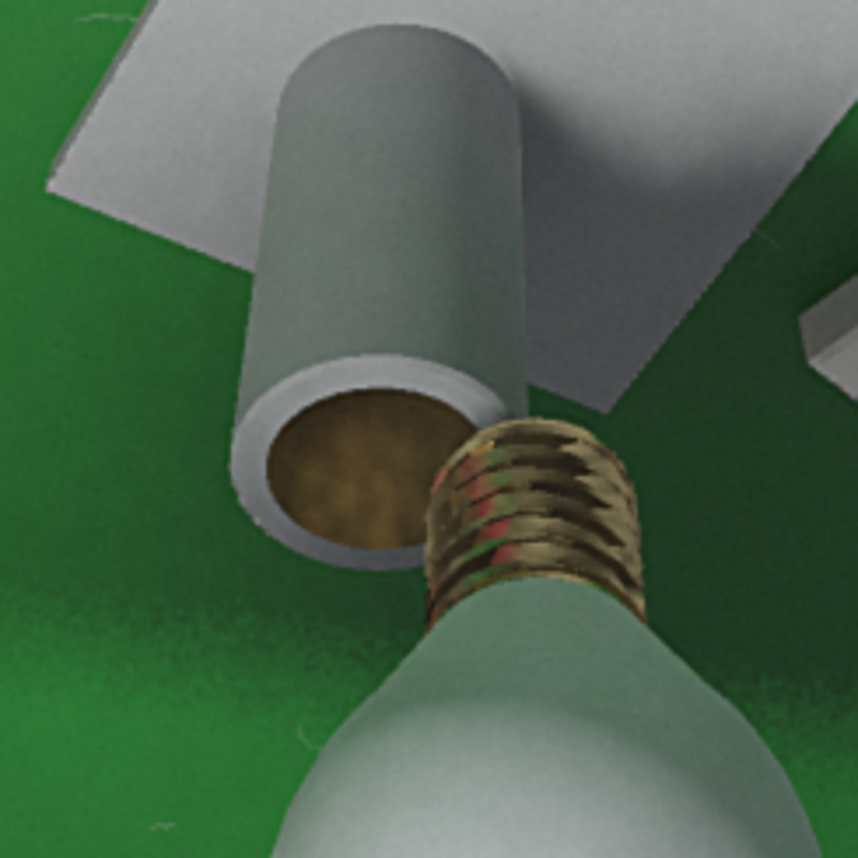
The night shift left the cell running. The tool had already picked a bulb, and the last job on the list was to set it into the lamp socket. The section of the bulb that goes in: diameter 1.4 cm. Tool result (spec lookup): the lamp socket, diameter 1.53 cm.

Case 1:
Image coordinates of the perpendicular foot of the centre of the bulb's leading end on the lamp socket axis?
[378, 496]
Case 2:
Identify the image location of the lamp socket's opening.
[379, 470]
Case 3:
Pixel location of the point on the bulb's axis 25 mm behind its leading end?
[542, 836]
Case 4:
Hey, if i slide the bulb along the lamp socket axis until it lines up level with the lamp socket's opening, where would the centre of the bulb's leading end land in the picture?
[530, 472]
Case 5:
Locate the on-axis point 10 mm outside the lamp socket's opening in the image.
[372, 602]
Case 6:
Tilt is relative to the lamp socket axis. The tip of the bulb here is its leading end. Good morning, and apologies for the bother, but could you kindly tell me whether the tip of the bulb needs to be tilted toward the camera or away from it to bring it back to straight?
Toward
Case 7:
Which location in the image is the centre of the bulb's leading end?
[531, 498]
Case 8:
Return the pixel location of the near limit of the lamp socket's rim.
[379, 387]
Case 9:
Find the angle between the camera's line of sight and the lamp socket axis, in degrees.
49.1 degrees
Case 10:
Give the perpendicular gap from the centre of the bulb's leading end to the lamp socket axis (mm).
10.1 mm
